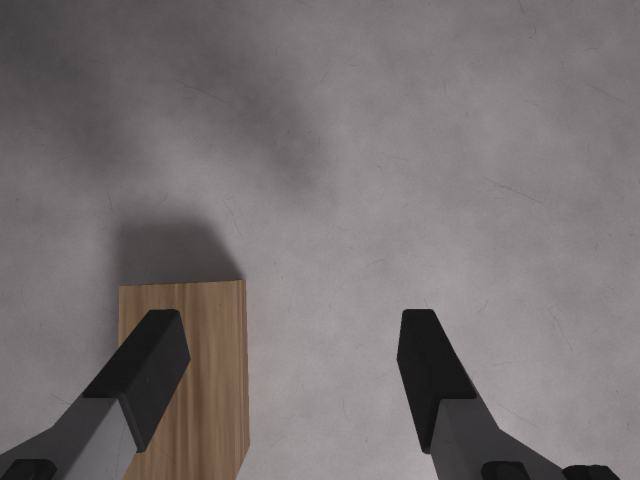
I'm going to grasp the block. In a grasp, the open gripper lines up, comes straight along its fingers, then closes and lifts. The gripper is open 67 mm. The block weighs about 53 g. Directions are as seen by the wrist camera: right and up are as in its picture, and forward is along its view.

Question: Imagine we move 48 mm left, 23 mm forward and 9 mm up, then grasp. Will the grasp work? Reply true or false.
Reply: false

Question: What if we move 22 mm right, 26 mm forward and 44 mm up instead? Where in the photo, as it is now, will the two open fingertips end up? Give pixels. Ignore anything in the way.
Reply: (268, 206) and (438, 205)
